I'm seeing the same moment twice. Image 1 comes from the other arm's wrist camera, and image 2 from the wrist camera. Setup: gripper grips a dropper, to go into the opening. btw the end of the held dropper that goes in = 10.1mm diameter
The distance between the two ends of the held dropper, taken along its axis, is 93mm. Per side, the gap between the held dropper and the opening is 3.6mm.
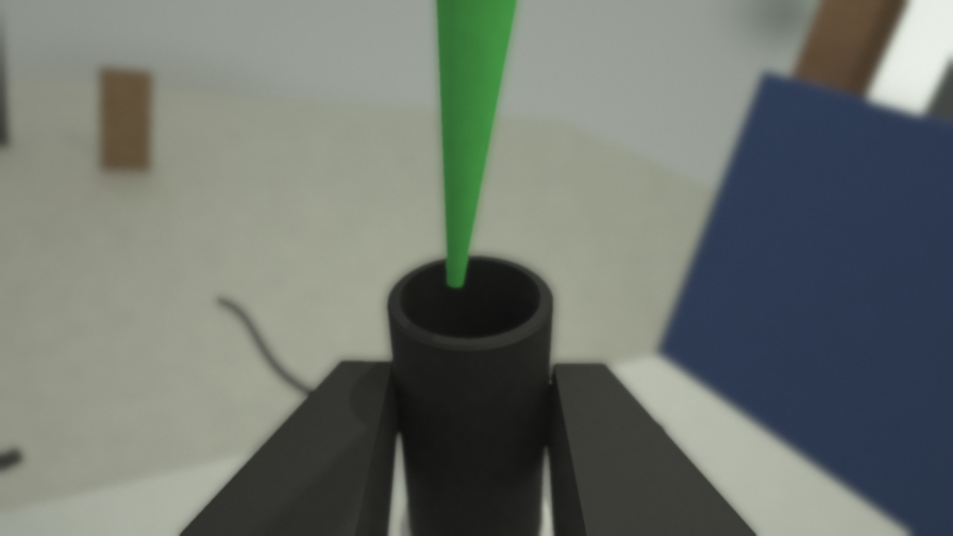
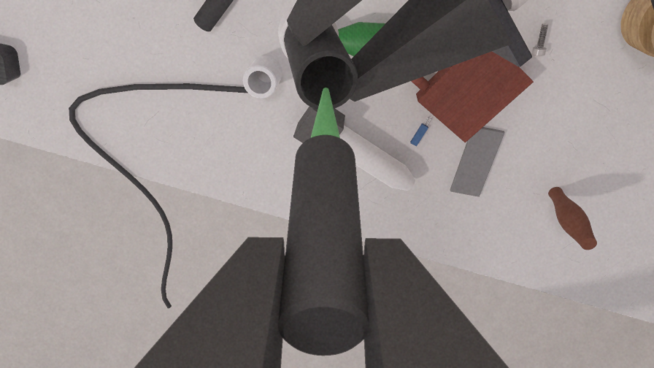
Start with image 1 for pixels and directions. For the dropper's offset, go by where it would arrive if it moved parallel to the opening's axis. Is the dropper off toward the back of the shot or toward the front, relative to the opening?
Toward the back
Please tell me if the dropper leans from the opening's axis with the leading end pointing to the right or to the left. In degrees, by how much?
6° left
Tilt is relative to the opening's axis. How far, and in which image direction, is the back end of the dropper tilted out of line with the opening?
6° to the right
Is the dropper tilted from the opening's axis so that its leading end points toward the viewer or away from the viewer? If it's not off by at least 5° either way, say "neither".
toward
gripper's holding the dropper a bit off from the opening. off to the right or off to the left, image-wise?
to the left
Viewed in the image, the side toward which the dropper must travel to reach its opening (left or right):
Right
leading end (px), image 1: [455, 283]
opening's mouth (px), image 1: [470, 295]
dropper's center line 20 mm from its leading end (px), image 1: [466, 124]
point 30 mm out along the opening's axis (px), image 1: [464, 45]
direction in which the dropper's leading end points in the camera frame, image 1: [-0.08, 0.91, 0.40]
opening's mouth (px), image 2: [327, 82]
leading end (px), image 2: [325, 90]
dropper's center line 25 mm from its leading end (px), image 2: [325, 128]
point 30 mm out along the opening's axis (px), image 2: [345, 126]
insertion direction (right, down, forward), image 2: [-0.16, -0.58, 0.80]
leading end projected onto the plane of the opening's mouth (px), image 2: [325, 90]
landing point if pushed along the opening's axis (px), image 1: [455, 286]
